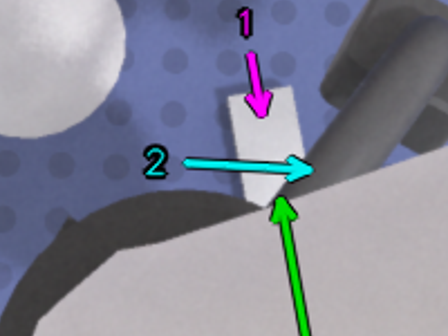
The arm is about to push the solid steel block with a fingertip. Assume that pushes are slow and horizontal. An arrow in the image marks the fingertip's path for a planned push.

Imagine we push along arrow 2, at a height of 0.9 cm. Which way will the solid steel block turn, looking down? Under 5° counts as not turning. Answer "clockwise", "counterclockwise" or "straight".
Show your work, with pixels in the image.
The push goes from (187, 163) to (308, 169).
In the image, it goes mostly right.
The center of mass is at (269, 153).
The push's line passes below the center of mass.
Pushing right, below the center of mass, turns it counterclockwise.
Answer: counterclockwise
